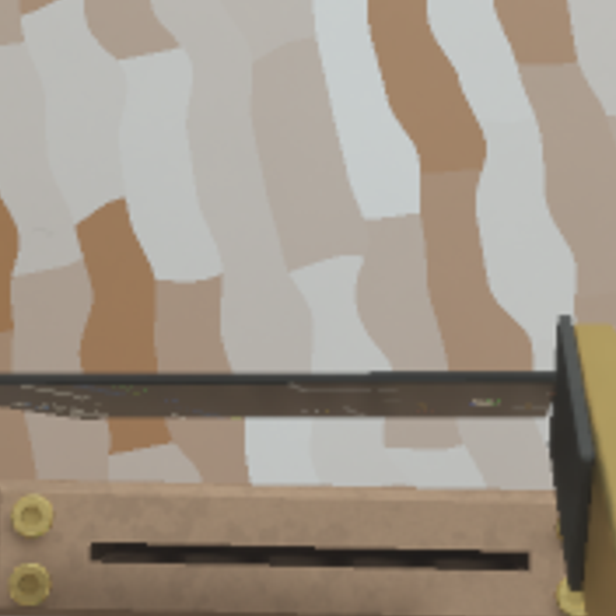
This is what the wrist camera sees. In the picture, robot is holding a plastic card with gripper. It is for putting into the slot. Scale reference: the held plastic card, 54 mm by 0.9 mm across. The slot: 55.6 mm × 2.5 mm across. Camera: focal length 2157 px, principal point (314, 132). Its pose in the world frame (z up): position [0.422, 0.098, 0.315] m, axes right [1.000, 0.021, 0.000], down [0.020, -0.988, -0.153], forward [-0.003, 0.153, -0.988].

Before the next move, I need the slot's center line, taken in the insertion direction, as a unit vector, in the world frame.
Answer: [0.00, 0.00, -1.00]

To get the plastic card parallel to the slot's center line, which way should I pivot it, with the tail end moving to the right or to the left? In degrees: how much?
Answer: right, 5.5 degrees

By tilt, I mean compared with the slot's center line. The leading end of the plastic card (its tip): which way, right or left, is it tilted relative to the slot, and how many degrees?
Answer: Right, 5.5°

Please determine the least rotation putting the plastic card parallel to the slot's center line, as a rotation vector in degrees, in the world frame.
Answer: [0, 6, 0]

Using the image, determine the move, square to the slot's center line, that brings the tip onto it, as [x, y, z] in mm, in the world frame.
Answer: [0.1, -17.2, 0.0]

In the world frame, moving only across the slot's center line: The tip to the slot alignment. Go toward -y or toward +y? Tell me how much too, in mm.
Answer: -y, 17 mm

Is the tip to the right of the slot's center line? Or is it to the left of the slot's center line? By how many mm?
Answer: 0 mm

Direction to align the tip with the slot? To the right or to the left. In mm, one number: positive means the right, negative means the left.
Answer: 0

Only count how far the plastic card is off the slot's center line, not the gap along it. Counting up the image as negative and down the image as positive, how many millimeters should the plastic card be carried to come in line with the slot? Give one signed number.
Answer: +17 mm

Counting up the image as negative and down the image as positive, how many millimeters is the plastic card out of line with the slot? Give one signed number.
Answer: -17 mm

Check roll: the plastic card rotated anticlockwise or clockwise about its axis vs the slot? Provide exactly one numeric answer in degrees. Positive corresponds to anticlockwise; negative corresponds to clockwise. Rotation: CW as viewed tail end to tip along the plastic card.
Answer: +1.2

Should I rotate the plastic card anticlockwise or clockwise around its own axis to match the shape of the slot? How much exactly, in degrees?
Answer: clockwise, 1.2 degrees
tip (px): (311, 414)
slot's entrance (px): (309, 556)
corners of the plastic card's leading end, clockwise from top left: (92, 411), (534, 410), (534, 418), (92, 419)
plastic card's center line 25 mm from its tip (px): (287, 406)
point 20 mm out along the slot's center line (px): (309, 563)
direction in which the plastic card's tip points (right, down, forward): [0.10, 0.16, 0.98]

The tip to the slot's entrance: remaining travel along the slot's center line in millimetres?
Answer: Hard to tell when looking along the axis: probably 9 to 38 mm. A look from the side would help.
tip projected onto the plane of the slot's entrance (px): (311, 419)
